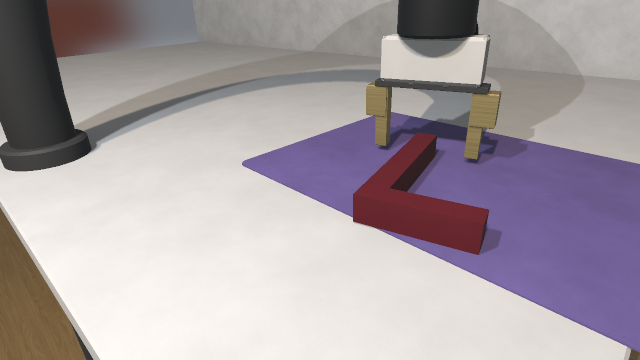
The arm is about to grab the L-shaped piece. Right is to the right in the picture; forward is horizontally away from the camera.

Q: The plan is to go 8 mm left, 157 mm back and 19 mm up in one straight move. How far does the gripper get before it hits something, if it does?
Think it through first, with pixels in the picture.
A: Path of the gripper's tip: (424, 149) to (470, 206)
Height above the table: 7 mm to 26 mm
After 70 mm, a finger hits the L-shaped piece at (393, 155).
Answer: About 70 mm
